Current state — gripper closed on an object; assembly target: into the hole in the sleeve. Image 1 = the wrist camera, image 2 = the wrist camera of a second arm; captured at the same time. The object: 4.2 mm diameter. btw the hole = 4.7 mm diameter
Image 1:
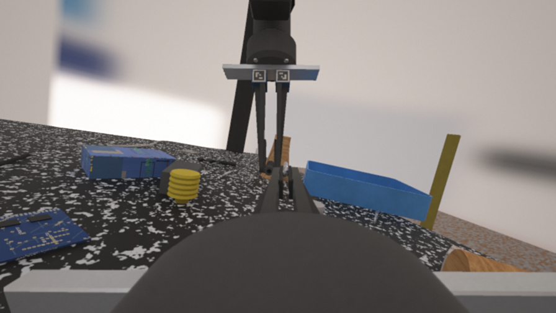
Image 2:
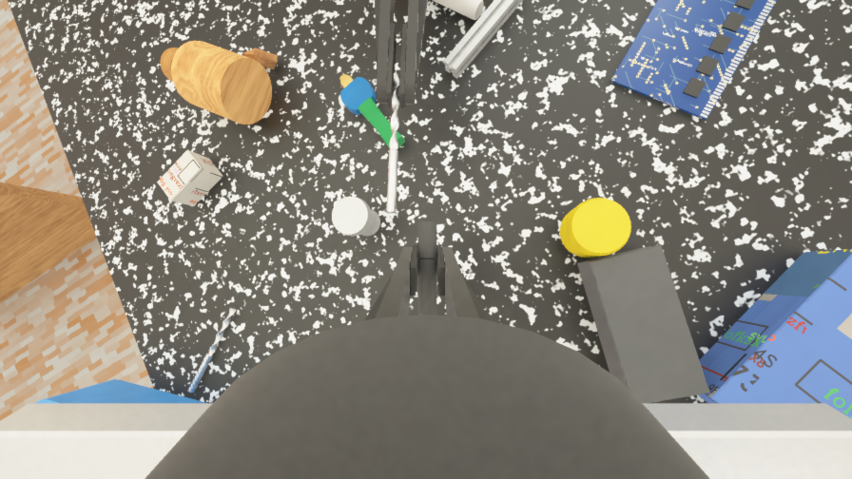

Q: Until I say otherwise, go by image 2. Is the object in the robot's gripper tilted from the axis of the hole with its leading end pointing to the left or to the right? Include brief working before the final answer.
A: Leading end at x=391, y=212
50 mm back along its center line: x=395, y=107
If it were straight, that would be at x=392, y=110
The difference has a component of 3.6 px to the right
At about 2.11 px/mm, that's 3.6 / 2.11 = 1.7 mm
Its tail end leans asin(1.7 / 50) = 2° that way, so its leading end points to the left
=> left
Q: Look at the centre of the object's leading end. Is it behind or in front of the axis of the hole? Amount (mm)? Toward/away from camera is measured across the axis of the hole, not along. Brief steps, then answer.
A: Image 2: leading end at x=391, y=212, hole at x=427, y=222
Image 1: leading end at x=285, y=163, hole at x=269, y=171
Let g be the gap along the axis, d the offset away from image 2's camera, and s the offset to the right in image 2
s ≈ -17.3 mm
In image 2 it looks 4.6 mm out along the axis: 0.98 g - 0.17 d - 0.01 s = 4.6
In image 1 it looks -10.7 mm out along the axis: 0.21 g + 0.95 d + 0.23 s = -10.7
Solving: g = 3.2 mm, d = -7.8 mm
=> 7.8 mm in front
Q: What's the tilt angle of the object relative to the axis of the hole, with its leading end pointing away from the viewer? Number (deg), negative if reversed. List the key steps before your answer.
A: Leading end at x=391, y=212
50 mm back along its center line: x=395, y=107
If it were straight, that would be at x=392, y=110
The difference has a component of 2.8 px toward the viewer
At about 1.09 px/mm, that's 2.8 / 1.09 = 2.6 mm
Its tail end leans asin(2.6 / 50) = 3° that way, so its leading end points away from the viewer
=> 3
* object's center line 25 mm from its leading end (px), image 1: x=285, y=167
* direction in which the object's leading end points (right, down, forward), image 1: [0.03, -0.11, 0.99]
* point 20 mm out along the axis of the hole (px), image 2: x=427, y=183
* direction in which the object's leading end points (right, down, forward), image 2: [-0.04, 1.00, -0.05]
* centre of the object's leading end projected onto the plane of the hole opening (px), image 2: x=390, y=219
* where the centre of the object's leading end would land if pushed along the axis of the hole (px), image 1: x=285, y=163
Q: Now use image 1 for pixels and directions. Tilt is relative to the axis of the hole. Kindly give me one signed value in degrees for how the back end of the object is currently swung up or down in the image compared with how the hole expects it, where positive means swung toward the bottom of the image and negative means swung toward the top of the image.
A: -3°
